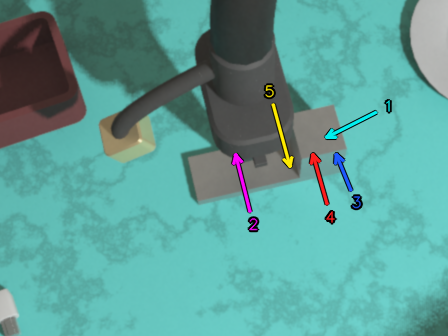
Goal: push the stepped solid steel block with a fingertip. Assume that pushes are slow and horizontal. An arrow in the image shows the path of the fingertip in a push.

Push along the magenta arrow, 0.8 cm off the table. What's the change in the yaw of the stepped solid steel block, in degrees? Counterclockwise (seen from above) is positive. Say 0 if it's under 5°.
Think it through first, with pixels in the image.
The push goes from (249, 211) to (235, 154).
In the image, it goes mostly up.
The center of mass is at (293, 152). Projected to the push's height, it's at (293, 157).
The push's line passes left of the center of mass.
Pushing up, left of the center of mass, turns it clockwise.
Answer: -31
